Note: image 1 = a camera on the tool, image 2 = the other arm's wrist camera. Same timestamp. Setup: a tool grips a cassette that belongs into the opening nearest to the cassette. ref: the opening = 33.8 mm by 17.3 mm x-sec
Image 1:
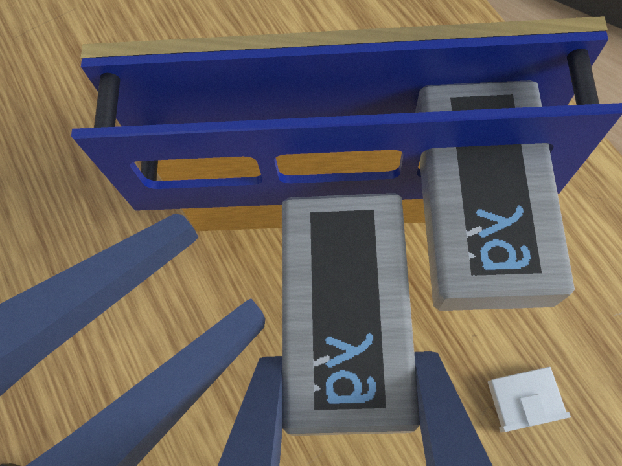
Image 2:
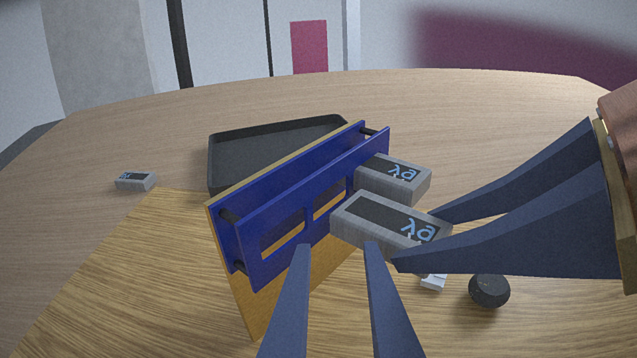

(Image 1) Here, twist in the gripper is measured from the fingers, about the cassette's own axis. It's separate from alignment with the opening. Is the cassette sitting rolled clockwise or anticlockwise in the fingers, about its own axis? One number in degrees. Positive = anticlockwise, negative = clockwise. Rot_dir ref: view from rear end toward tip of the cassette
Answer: 0.0

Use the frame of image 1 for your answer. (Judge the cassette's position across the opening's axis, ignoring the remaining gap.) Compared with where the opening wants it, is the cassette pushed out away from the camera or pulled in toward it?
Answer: Pushed out

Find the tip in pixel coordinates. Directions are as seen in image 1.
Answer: (341, 204)

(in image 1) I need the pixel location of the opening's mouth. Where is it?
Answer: (338, 167)

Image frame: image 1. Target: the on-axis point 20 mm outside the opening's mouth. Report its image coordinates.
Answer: (341, 236)

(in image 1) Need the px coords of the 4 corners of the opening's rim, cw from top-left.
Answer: (272, 155), (404, 149), (399, 178), (280, 183)

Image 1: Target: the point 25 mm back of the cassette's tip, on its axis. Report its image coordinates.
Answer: (345, 293)

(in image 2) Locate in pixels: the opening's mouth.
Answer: (332, 198)

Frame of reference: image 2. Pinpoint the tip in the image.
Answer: (345, 210)

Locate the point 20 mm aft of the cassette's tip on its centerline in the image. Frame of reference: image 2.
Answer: (375, 223)

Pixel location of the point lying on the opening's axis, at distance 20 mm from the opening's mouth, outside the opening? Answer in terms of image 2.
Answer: (361, 210)

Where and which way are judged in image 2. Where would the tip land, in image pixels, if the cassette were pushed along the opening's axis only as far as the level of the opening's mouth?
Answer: (332, 205)

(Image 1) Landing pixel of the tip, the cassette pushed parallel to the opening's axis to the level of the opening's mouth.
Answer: (340, 175)
